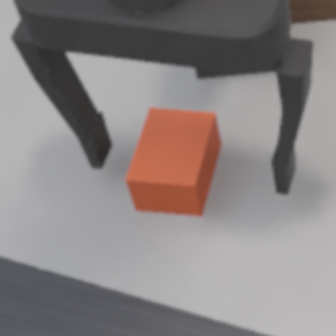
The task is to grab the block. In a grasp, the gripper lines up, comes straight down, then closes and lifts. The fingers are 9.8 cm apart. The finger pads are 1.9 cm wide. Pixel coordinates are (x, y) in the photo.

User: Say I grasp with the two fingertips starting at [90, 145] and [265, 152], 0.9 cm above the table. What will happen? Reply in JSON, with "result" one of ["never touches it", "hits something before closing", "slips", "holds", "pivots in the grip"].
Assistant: {"result": "holds"}
